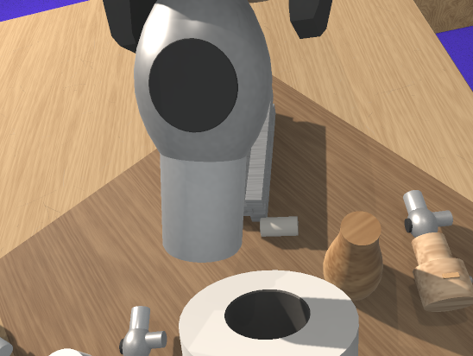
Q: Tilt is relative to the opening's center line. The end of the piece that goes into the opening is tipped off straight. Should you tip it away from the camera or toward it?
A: toward
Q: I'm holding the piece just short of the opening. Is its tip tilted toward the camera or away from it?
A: Away from the camera.
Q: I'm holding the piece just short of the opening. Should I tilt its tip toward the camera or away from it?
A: Toward the camera.
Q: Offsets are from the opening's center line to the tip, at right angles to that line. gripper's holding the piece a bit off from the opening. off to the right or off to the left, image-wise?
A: to the left
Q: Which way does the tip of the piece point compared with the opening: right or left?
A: Left
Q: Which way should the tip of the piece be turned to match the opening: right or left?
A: Right
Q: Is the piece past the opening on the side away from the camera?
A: Yes
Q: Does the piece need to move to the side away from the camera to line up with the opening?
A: No
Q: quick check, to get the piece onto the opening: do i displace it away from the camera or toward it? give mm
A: toward the camera, 1.5 mm
